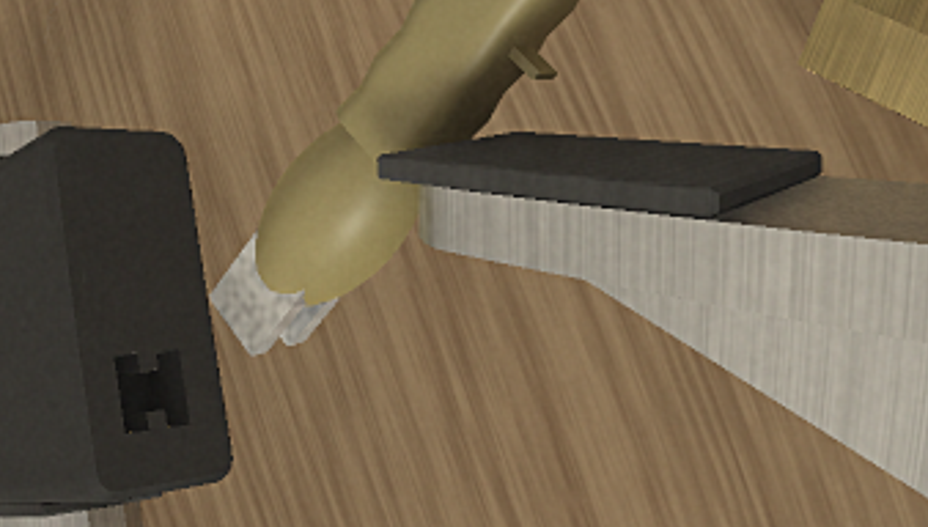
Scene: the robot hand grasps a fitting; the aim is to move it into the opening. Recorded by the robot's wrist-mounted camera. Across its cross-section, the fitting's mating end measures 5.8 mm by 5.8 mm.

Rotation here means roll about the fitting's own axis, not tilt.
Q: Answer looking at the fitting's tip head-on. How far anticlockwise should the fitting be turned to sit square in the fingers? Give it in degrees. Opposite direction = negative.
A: -7
